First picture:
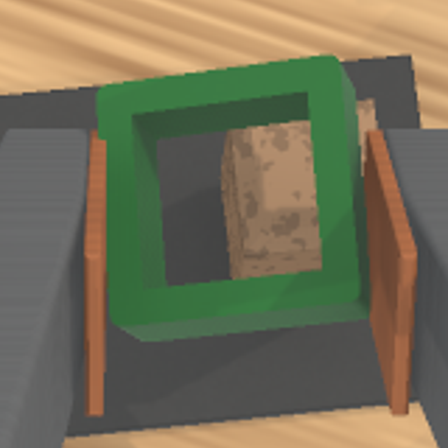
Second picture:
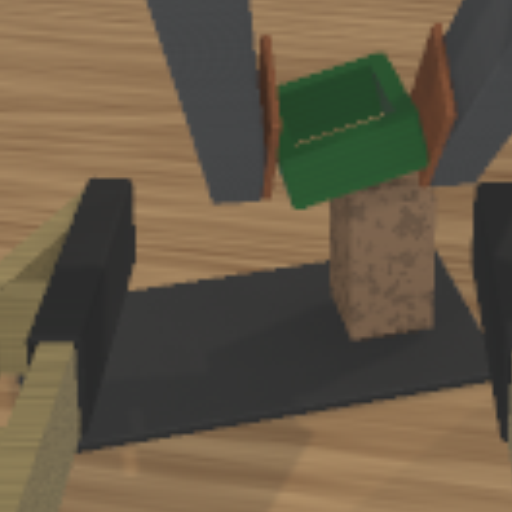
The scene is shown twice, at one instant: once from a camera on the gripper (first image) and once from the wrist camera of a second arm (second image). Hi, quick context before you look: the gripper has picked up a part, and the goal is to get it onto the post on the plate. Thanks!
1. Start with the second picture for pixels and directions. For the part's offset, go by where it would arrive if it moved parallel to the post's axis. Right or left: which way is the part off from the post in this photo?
It's off to the left.
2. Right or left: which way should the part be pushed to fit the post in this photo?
It should be pushed to the right.
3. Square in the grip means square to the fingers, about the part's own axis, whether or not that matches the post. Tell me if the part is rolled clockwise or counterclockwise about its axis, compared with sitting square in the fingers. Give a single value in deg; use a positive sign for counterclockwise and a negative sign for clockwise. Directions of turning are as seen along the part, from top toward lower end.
4
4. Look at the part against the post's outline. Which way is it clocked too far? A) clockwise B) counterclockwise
A
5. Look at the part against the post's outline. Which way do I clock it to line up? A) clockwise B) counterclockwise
B
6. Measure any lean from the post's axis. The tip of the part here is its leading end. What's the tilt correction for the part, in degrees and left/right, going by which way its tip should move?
13° left
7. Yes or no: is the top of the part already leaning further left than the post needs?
yes
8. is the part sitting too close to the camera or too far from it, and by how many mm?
too close to the camera, 7.1 mm
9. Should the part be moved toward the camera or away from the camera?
away from the camera
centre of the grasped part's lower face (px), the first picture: (246, 212)
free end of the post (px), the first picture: (311, 172)
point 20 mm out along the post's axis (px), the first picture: (326, 121)
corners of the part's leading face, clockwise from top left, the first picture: (122, 112), (354, 81), (376, 318), (137, 343)
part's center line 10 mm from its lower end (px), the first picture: (225, 191)
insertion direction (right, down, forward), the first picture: [0.01, 0.21, 0.98]
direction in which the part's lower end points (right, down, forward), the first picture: [0.24, 0.20, 0.95]
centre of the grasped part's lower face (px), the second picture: (347, 153)
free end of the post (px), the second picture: (382, 170)
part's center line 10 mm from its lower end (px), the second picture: (333, 105)
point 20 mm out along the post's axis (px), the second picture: (383, 70)
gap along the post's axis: 7.6 mm
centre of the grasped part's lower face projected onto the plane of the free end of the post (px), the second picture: (347, 192)
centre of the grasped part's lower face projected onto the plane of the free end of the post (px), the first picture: (242, 228)
